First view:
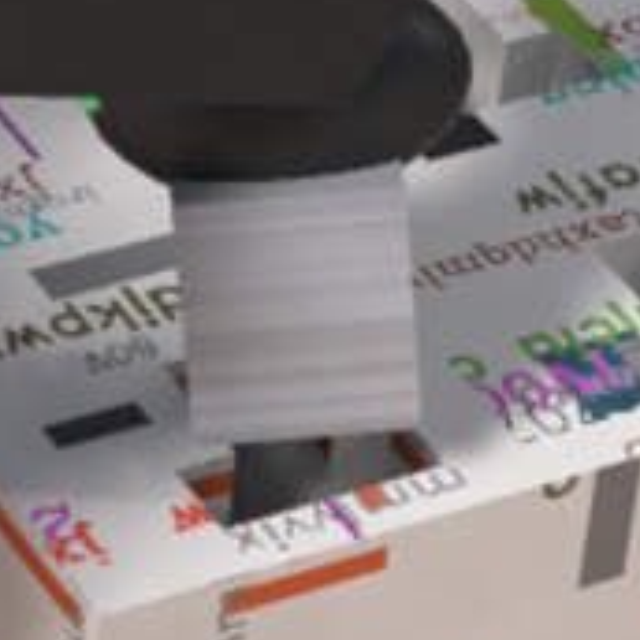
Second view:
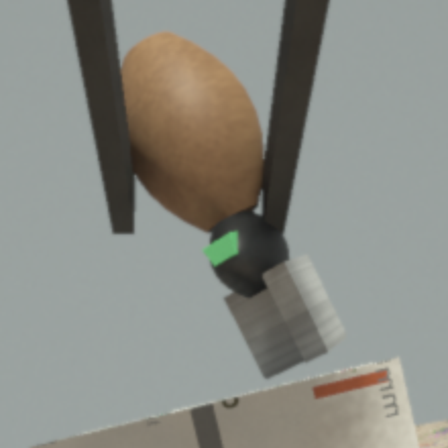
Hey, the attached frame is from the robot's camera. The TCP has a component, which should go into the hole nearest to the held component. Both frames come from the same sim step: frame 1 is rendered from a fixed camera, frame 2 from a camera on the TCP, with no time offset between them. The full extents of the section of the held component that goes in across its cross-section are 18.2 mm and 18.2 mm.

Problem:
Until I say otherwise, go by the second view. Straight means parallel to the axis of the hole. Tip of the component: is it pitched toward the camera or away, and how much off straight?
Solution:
Away, 5°

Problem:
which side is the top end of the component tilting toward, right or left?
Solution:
left

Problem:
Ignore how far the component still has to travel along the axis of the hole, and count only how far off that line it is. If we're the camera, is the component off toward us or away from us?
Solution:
away from us

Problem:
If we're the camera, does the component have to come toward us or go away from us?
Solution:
toward us

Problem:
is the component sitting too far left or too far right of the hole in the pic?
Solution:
too far right

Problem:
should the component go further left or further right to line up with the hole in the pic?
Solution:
further left

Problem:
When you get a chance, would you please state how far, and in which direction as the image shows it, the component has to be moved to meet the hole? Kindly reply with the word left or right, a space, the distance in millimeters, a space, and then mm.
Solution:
left 1.1 mm
